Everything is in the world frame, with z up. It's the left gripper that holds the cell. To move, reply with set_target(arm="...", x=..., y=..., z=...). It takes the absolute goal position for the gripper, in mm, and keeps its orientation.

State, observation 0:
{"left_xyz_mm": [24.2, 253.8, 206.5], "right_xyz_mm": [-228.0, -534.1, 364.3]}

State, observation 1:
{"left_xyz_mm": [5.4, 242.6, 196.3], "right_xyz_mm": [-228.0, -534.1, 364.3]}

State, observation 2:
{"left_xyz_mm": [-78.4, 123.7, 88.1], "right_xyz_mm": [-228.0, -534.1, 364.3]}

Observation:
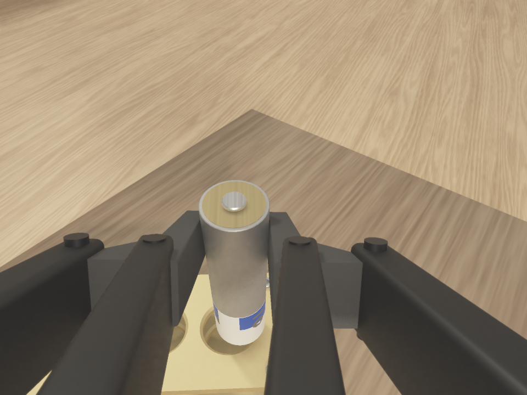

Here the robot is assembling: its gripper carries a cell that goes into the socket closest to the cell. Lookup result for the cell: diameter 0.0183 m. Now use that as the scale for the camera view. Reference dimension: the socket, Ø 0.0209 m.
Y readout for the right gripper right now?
-534.1 mm
